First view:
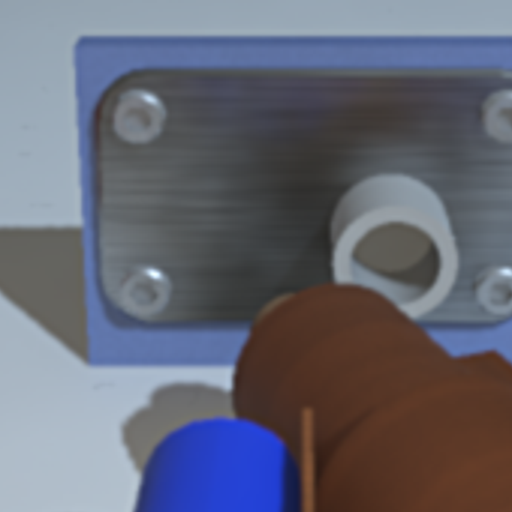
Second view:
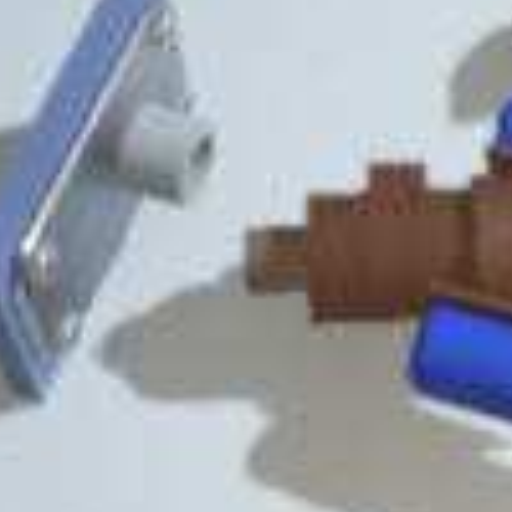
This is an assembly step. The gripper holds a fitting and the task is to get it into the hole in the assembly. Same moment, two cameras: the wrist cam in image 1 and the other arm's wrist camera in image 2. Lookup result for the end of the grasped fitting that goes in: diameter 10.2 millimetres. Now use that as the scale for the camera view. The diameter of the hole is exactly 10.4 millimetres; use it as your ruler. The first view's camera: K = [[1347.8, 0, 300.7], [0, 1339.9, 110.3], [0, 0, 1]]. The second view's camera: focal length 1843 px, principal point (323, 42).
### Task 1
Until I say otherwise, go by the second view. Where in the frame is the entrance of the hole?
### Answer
(199, 164)
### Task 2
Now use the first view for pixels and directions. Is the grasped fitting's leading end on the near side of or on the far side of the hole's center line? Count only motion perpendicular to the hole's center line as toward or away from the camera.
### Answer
Far side
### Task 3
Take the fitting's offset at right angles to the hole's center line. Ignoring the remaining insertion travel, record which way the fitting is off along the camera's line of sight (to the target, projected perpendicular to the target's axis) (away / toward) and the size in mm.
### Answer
Away, 1.9 mm
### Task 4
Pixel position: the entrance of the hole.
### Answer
(395, 264)
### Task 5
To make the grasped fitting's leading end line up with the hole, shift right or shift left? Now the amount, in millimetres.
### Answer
12.0 mm right
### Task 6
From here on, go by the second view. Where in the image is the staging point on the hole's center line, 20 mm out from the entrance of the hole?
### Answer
(318, 201)
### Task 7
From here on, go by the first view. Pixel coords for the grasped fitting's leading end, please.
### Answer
(290, 335)
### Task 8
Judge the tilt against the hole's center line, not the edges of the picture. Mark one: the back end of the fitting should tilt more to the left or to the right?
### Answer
left
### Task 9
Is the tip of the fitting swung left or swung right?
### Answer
It's swung left.
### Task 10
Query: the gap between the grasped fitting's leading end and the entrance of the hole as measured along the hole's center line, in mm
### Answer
12.5
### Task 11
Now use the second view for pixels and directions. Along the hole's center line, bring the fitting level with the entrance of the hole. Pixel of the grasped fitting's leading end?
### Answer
(171, 237)
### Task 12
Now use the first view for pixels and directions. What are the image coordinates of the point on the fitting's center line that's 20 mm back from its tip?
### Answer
(368, 424)
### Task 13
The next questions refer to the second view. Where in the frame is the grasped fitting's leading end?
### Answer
(246, 260)
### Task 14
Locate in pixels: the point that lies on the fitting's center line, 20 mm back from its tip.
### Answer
(377, 255)
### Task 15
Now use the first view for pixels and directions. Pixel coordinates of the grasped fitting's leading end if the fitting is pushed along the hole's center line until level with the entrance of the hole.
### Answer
(291, 286)
